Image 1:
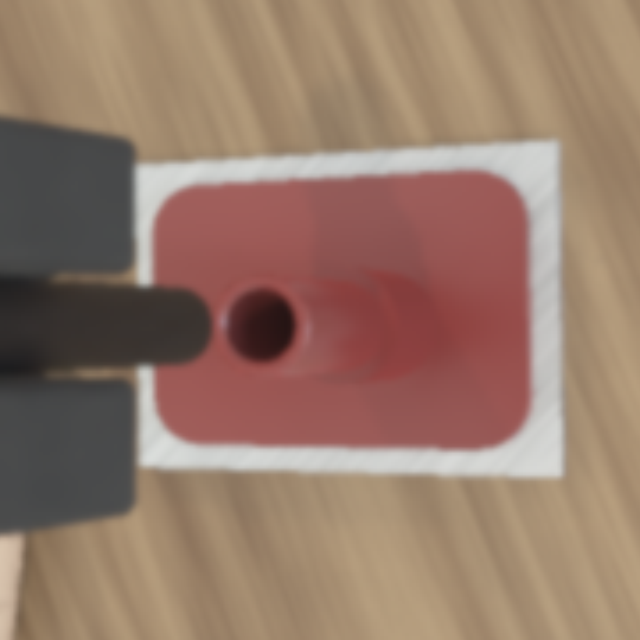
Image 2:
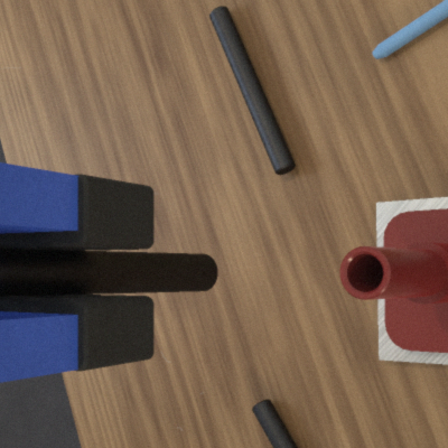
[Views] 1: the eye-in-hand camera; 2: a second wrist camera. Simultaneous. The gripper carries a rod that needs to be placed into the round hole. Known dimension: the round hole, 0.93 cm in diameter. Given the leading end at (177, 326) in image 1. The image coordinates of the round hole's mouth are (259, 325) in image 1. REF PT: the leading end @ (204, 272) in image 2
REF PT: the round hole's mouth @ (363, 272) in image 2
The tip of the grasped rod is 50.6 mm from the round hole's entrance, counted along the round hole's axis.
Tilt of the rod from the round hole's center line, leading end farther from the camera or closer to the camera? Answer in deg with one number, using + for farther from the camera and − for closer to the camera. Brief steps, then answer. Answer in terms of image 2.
Leading end at (204, 272)
30 mm back along its center line: (95, 272)
If it were straight, that would be at (99, 272)
The difference has a component of 3.9 px farther from the camera
At about 4.03 px/mm, that's 3.9 / 4.03 = 1.0 mm
Its rear end leans asin(1.0 / 30) = 2° that way, so its leading end points closer to the camera
So: -2

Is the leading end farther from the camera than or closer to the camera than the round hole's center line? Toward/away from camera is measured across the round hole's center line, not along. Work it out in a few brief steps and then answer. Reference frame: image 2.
Image 2: leading end at (204, 272), round hole at (363, 272)
Image 1: leading end at (177, 326), round hole at (259, 325)
Let g be the gap along the axis, d the offset away from image 2's camera, and s the offset downward in image 2
s ≈ -0.1 mm
In image 2 it looks 30.6 mm out along the axis: 0.44 g + 0.9 d = 30.6
In image 1 it looks 7.7 mm out along the axis: 0.33 g - 0.95 d = 7.7
Solving: g = 50.3 mm, d = 9.4 mm
So: farther

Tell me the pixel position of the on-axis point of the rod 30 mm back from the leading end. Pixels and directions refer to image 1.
(47, 325)

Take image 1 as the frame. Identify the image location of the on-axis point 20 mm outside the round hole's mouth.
(201, 325)

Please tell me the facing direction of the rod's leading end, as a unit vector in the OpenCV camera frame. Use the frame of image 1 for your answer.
[0.41, 0.01, 0.91]

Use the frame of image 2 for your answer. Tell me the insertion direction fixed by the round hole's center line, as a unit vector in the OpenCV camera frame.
[0.70, 0.01, 0.72]

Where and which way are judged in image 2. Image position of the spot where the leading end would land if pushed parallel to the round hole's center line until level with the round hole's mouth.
(328, 272)

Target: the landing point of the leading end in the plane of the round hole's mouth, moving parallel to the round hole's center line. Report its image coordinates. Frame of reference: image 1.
(331, 326)
